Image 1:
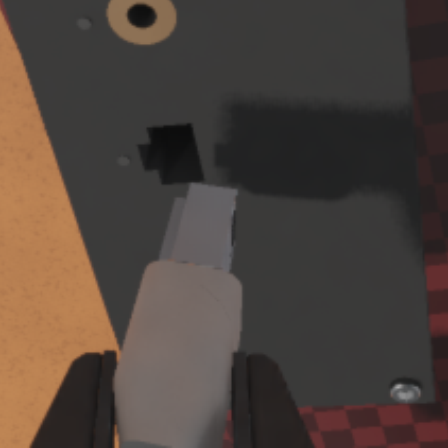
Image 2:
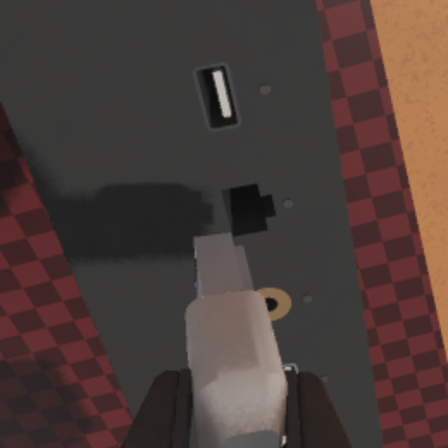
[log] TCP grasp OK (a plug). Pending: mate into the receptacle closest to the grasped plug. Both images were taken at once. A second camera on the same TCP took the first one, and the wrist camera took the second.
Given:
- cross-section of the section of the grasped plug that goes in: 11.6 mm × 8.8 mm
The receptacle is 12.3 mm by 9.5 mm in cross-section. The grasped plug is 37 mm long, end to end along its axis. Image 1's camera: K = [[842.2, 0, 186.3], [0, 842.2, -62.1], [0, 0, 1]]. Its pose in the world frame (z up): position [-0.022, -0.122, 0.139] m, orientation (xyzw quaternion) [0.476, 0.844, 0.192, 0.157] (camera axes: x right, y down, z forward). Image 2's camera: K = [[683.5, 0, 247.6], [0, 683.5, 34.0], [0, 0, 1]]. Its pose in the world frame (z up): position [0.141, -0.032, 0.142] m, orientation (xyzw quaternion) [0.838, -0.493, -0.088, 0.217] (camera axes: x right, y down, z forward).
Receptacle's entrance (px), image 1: [176, 154]
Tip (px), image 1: [213, 213]
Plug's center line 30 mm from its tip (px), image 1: [169, 411]
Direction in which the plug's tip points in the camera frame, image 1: [0.20, -0.48, 0.85]
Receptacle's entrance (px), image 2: [244, 210]
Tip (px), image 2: [212, 259]
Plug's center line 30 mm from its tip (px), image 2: [241, 410]
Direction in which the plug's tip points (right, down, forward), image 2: [-0.18, -0.42, 0.89]
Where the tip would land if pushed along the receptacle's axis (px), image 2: [211, 213]
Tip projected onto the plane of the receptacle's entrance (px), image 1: [217, 155]

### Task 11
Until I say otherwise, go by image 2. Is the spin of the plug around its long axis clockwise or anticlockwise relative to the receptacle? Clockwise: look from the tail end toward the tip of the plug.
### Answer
Clockwise

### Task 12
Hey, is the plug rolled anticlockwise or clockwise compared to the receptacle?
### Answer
Clockwise

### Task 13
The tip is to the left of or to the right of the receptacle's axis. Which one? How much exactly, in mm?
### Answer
Left, 6.5 mm

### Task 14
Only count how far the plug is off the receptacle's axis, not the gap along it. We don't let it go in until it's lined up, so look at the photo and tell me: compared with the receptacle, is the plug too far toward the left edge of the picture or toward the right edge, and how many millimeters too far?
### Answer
Toward the left edge, 6.5 mm

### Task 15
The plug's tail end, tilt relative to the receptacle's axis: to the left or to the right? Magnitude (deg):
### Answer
Right, 7°
